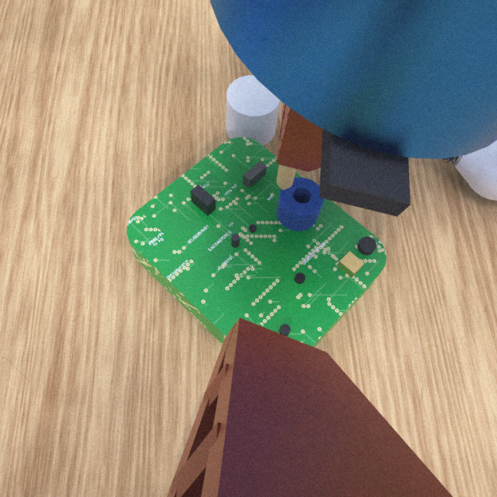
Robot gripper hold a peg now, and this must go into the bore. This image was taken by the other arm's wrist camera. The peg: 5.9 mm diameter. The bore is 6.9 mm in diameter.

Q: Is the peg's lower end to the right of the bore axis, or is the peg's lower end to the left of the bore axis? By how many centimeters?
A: left, 0.73 cm
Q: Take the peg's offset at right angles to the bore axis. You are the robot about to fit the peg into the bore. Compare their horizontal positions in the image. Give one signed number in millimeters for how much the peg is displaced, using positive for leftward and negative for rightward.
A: +7.3 mm
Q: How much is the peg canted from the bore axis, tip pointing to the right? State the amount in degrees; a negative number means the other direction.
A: 0.0
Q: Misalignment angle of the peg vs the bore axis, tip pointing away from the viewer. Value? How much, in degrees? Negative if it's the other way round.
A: 0.0
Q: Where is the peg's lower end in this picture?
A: (283, 187)
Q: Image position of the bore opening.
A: (302, 195)
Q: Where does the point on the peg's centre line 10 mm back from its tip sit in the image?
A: (286, 171)
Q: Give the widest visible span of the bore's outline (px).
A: 19 px
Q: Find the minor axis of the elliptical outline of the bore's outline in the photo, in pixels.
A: 16 px
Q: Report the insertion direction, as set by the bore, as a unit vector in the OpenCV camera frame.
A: [-0.05, 0.44, 0.90]
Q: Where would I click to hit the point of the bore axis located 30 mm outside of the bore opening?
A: (316, 143)
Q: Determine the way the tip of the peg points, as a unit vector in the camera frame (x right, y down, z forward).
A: [-0.05, 0.44, 0.90]
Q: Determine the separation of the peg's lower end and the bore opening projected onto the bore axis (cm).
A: 0.27 cm
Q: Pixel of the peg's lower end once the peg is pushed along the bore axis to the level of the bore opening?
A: (282, 191)
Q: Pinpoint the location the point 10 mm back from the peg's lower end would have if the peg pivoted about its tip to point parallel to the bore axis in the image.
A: (286, 171)
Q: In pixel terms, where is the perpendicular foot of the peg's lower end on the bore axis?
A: (303, 191)
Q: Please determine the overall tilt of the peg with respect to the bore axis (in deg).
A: 0.0°
